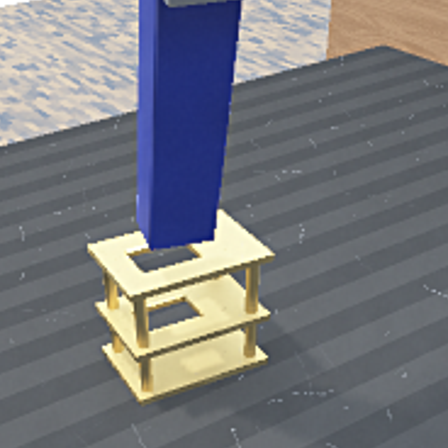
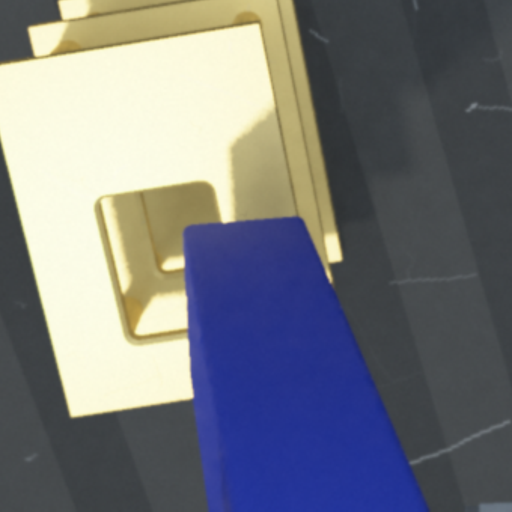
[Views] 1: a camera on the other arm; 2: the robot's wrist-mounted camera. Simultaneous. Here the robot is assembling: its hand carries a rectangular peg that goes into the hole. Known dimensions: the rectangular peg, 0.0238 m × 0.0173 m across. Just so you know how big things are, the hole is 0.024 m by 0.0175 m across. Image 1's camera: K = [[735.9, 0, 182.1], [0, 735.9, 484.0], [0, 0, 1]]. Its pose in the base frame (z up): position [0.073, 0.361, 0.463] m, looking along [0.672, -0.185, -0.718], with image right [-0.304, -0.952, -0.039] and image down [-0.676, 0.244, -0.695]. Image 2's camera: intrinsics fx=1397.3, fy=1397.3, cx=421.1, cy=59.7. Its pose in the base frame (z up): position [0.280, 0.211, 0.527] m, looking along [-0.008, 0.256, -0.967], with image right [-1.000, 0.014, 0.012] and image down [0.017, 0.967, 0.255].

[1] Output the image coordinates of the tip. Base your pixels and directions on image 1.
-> [175, 229]
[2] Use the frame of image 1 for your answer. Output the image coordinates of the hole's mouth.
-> [163, 253]
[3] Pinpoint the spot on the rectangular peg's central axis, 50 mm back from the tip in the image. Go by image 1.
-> [184, 84]
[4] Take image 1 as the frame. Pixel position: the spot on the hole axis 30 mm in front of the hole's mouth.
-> [158, 173]
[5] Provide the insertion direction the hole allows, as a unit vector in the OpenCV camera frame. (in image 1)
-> [0.04, 0.70, 0.72]
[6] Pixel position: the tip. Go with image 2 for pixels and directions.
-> [247, 299]
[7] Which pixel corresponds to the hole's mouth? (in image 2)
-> [169, 264]
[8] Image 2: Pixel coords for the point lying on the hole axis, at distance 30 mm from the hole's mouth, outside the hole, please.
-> [132, 354]
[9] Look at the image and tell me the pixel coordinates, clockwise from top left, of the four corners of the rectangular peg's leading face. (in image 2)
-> [182, 225], [305, 215], [309, 370], [189, 383]
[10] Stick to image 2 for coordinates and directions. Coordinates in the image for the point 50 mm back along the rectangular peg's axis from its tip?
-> [293, 471]
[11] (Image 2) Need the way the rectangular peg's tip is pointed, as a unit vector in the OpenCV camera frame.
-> [-0.22, -0.21, 0.95]
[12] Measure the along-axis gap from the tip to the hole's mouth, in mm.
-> 15.7 mm
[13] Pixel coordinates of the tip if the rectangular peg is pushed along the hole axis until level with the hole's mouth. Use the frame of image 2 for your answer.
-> [258, 256]
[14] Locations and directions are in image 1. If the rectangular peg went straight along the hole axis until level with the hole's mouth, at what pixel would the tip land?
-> [177, 270]
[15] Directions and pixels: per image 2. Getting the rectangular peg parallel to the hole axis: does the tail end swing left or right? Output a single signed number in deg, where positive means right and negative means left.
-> -10
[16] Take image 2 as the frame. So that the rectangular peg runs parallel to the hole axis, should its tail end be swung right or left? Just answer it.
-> Left
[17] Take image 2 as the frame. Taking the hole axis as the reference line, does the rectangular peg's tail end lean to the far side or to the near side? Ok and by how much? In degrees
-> Near side, 6 deg
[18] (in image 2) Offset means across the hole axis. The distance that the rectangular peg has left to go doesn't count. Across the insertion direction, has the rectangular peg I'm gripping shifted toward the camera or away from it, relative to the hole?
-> It has shifted toward the camera.
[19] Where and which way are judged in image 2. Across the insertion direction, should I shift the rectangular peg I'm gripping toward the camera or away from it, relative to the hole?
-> I should shift it away from the camera.
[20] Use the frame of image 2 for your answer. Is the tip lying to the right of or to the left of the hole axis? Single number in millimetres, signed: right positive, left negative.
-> 12.6
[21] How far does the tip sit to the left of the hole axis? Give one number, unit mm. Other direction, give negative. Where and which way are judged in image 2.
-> -12.6
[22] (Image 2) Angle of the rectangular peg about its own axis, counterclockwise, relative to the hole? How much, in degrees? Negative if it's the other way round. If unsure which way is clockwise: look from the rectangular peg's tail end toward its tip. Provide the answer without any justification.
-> -9
